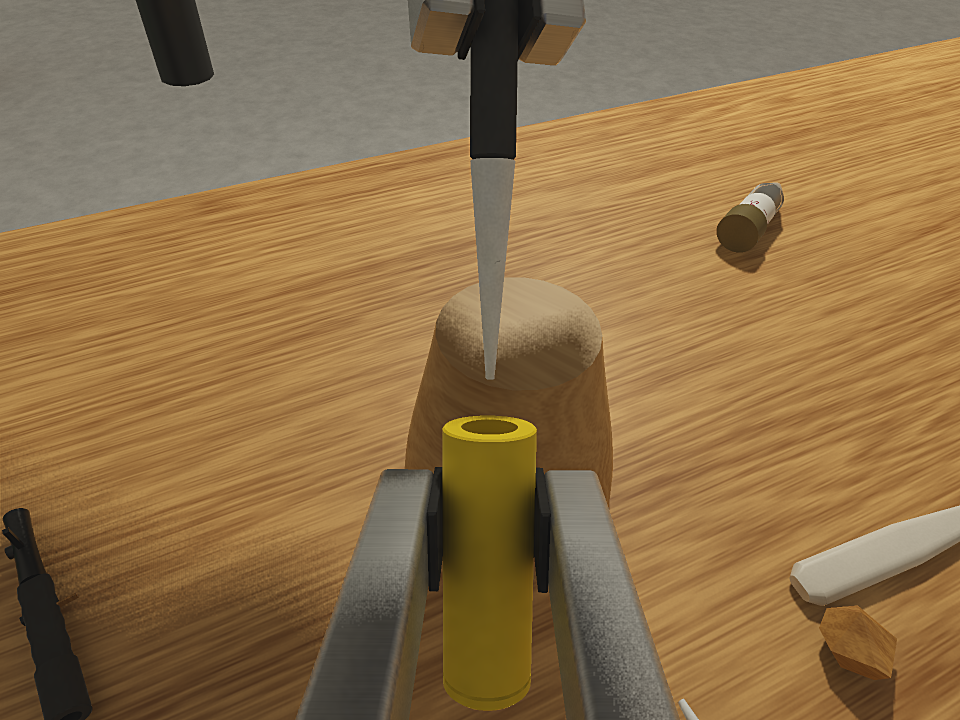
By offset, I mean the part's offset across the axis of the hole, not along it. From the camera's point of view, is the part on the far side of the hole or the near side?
The far side
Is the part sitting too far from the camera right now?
Yes
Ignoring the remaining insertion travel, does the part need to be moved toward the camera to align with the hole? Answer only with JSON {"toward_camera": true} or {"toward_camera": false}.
{"toward_camera": true}
